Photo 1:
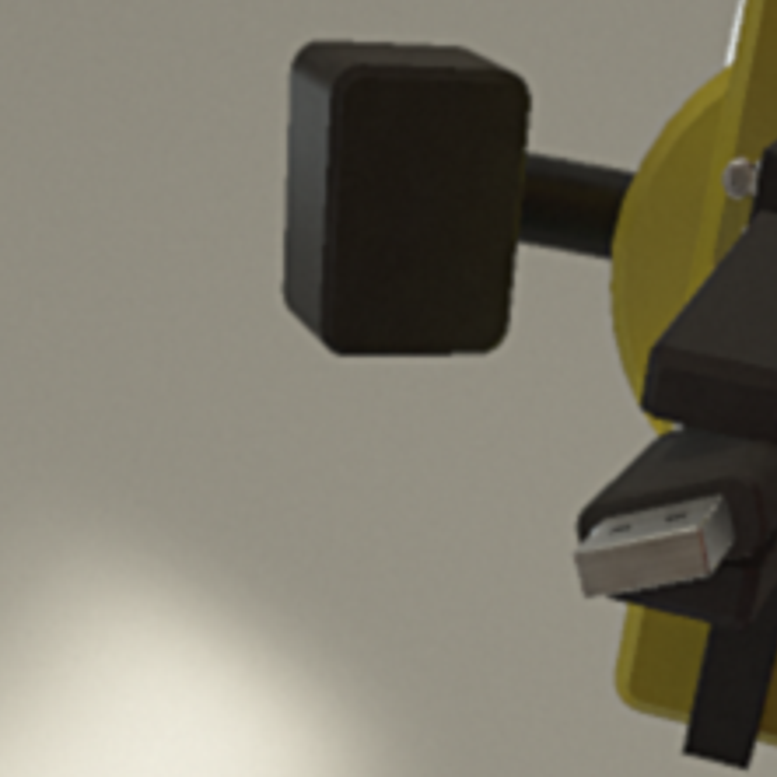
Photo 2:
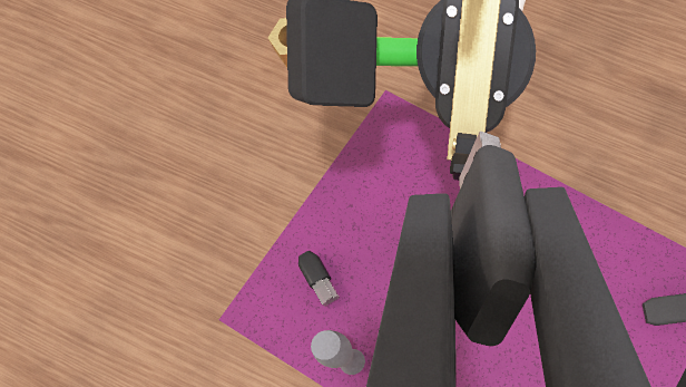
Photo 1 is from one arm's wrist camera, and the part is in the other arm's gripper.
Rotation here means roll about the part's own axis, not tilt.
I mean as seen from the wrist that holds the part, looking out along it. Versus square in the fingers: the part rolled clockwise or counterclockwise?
Clockwise
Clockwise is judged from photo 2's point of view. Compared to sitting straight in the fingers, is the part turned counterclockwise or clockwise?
Clockwise
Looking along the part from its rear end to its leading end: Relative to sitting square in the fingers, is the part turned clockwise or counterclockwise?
Clockwise
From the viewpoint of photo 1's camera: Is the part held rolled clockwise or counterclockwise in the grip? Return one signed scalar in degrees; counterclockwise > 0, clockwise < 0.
25
